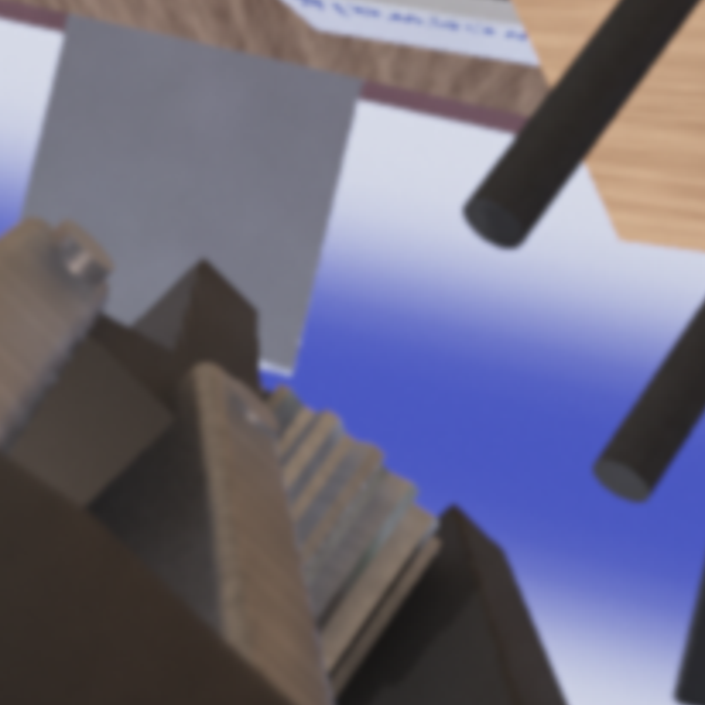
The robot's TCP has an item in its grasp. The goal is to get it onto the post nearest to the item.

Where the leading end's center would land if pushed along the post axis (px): (493, 224)
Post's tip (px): (493, 224)
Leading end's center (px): (314, 465)
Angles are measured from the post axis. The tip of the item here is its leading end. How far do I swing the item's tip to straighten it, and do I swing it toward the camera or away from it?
3.3°, away from the camera
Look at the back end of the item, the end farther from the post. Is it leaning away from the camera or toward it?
Away
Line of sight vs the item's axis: 70.1°
